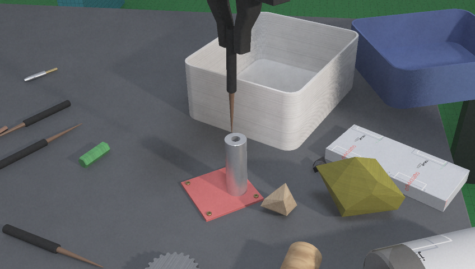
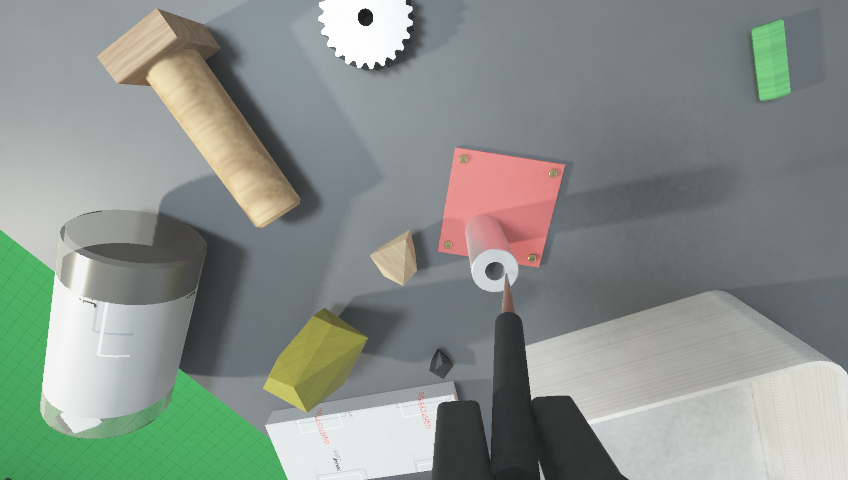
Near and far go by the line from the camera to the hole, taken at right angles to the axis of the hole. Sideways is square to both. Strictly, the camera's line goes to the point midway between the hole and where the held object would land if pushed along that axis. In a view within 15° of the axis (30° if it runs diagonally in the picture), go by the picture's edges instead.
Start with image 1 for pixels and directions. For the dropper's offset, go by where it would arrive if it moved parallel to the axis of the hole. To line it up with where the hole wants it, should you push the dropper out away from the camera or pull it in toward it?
Pull in

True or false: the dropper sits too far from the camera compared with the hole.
True

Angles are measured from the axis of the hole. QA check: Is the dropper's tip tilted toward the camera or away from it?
The tip is tilted 8° away from the camera.

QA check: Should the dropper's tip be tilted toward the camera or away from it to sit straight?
The tip should be tilted 8° toward the camera.

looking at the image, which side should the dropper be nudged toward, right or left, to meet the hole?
right

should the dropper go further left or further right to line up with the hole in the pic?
further right
